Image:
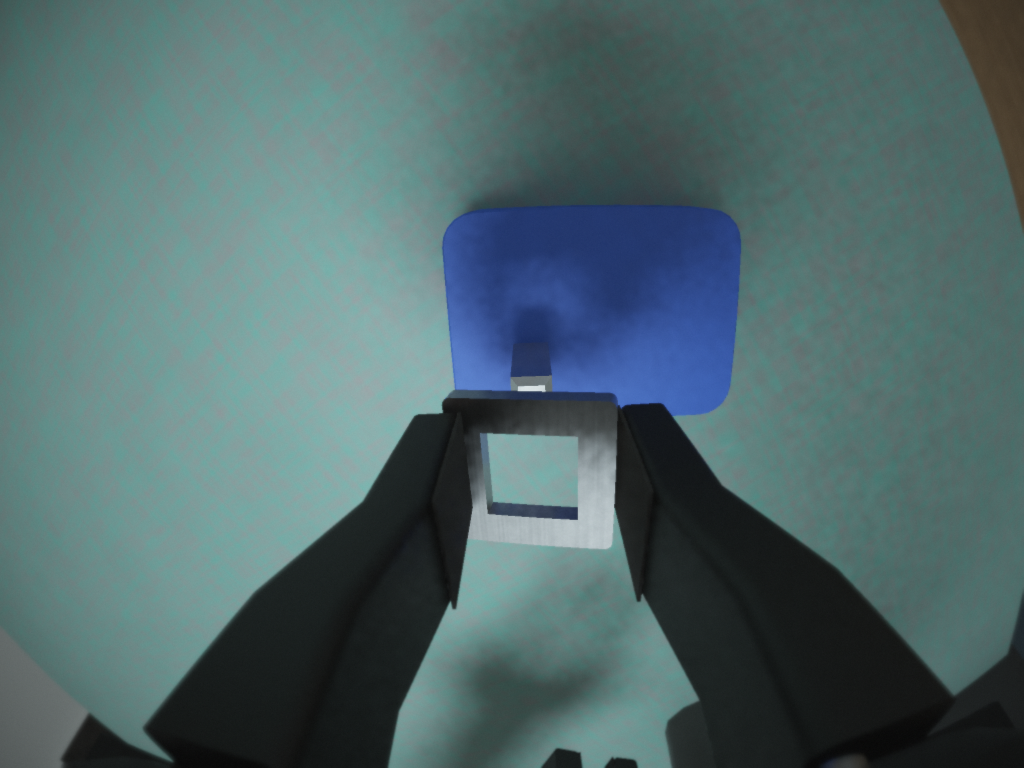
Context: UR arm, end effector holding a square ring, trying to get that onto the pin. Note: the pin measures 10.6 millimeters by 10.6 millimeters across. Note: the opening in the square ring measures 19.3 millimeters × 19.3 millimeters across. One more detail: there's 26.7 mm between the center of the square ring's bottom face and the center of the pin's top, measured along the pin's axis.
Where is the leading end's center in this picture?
(534, 466)

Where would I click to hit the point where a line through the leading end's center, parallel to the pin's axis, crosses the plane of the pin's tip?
(533, 412)

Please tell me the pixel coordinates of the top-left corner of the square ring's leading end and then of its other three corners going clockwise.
(448, 388), (618, 392), (612, 535), (465, 525)

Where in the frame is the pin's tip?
(531, 398)

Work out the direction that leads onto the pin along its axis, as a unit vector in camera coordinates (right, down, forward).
[0.03, -0.37, 0.93]

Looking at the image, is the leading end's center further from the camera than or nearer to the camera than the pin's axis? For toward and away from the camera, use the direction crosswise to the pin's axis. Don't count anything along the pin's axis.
further

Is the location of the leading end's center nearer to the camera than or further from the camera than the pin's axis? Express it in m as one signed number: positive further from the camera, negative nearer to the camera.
0.0039

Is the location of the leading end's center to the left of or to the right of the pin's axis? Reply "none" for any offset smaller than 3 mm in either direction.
none

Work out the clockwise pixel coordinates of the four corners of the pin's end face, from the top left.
(517, 386), (545, 385), (545, 410), (519, 411)

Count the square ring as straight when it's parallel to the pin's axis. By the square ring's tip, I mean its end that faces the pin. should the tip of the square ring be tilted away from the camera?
no

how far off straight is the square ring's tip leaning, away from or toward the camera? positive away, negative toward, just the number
+2.0°

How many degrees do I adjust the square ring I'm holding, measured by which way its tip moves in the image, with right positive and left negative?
-10.4°

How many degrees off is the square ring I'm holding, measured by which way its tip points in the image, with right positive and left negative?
10.4°

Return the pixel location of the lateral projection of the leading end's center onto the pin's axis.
(532, 450)

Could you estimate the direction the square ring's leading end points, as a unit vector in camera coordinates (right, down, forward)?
[0.21, -0.34, 0.92]
